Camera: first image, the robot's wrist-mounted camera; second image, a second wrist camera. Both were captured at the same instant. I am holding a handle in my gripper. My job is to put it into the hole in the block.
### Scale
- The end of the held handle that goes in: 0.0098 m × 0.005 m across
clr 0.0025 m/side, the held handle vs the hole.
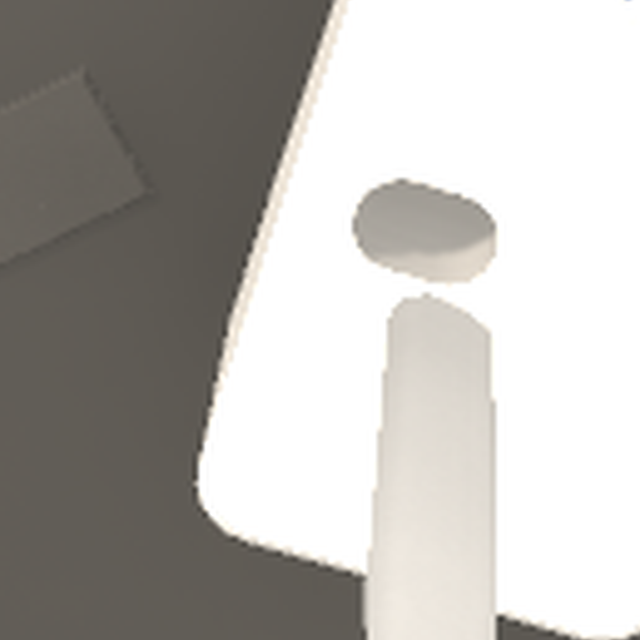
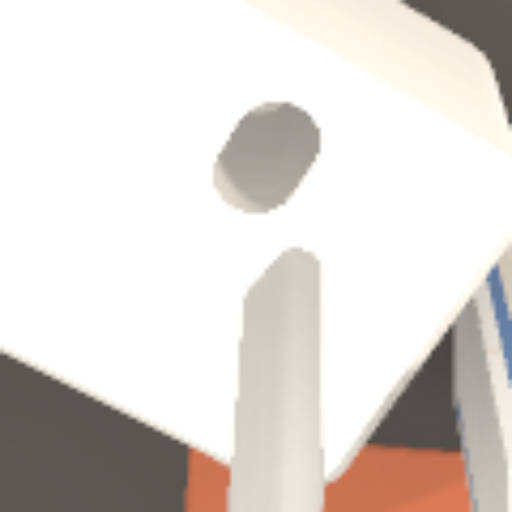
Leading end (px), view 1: (441, 315)
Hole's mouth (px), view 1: (425, 233)
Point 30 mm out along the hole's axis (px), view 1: (421, 348)
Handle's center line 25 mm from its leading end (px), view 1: (437, 438)
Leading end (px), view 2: (282, 271)
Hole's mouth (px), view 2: (266, 158)
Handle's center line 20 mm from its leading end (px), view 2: (279, 354)
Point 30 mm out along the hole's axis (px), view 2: (265, 262)
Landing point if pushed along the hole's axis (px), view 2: (281, 175)
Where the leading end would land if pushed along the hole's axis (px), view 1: (443, 212)

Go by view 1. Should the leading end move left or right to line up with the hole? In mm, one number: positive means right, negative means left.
-2

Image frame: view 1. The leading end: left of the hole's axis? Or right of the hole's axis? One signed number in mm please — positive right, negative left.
2

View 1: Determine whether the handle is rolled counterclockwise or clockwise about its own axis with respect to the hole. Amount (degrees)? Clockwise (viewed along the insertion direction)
8° clockwise

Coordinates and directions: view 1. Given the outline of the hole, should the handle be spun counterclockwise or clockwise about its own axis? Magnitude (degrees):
8° counterclockwise

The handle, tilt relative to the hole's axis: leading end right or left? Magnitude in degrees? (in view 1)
0°

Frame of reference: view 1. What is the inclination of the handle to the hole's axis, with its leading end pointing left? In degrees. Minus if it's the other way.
0

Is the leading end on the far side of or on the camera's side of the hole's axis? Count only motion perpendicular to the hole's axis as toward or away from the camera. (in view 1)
Camera's side

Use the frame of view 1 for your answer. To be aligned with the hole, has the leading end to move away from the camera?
Yes

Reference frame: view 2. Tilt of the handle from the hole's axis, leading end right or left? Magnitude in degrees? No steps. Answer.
1° right
